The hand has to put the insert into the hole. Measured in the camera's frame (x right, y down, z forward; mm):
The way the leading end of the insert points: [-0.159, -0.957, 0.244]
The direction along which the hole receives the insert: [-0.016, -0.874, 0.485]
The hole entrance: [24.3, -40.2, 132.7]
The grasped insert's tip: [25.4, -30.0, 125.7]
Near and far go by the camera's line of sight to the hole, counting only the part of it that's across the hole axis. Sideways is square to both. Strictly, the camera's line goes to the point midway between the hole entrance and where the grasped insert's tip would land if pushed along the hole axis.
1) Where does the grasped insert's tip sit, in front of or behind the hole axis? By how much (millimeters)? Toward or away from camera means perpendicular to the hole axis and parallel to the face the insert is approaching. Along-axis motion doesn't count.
In front, 0.9 mm

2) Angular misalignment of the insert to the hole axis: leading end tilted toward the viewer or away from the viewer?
Toward

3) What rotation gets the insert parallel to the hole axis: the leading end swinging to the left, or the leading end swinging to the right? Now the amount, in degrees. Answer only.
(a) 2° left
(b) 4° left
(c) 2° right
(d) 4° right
d
